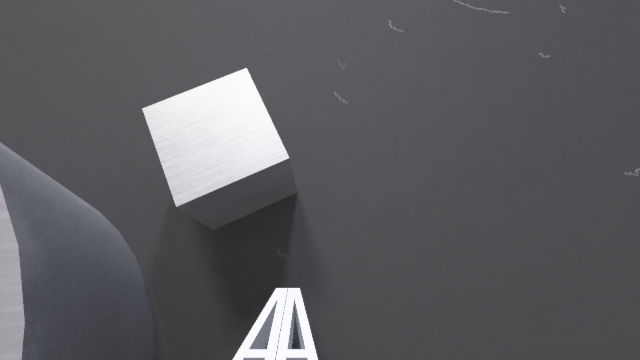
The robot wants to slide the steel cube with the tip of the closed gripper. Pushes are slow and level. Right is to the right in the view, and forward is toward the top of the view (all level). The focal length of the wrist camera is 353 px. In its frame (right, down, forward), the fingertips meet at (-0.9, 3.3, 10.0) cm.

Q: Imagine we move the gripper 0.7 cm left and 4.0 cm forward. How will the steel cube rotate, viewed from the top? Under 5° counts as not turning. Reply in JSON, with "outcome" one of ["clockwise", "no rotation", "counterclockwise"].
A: {"outcome": "counterclockwise"}
